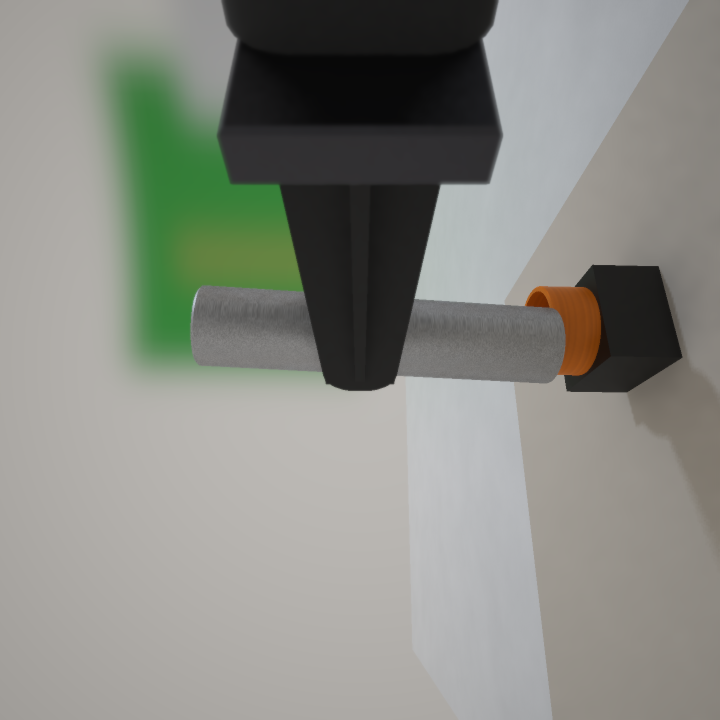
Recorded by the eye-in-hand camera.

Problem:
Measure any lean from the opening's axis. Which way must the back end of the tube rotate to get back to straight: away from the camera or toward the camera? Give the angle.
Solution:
Away from the camera, 3°
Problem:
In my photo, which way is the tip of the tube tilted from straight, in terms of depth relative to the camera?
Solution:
Away from the camera
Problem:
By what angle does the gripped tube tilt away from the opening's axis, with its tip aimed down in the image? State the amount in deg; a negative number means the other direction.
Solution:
2
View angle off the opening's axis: 69 deg
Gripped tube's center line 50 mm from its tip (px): (403, 337)
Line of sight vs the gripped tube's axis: 65 deg
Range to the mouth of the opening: 19.8 cm
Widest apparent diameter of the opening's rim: 78 px
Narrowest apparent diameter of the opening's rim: 29 px
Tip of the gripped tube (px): (546, 345)
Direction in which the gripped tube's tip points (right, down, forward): [0.99, 0.05, 0.08]
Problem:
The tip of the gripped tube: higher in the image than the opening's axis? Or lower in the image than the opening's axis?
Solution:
Lower
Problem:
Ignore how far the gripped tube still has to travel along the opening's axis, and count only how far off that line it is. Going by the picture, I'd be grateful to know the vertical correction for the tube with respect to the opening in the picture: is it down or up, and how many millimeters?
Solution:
Up, 5 mm
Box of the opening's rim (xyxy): [522, 291, 551, 369]
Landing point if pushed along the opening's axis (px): (549, 345)
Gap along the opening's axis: 1 mm
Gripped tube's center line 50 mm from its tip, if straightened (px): (402, 343)
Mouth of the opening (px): (535, 330)
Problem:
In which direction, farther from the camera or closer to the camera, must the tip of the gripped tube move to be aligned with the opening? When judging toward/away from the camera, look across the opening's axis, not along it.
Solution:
Farther
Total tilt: 4 deg
